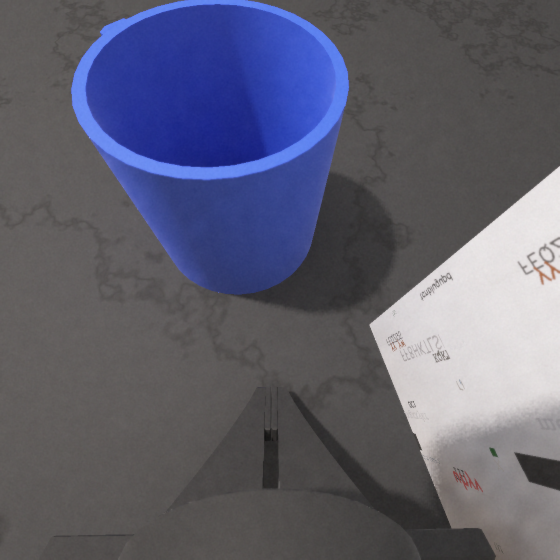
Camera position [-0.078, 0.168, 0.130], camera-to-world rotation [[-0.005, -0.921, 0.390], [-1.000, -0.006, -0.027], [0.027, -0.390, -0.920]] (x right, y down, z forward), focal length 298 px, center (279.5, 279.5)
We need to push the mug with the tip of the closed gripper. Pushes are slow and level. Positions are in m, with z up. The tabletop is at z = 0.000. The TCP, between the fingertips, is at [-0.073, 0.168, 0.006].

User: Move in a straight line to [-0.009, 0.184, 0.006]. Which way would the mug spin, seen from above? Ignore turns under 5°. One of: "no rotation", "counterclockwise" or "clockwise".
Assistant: no rotation
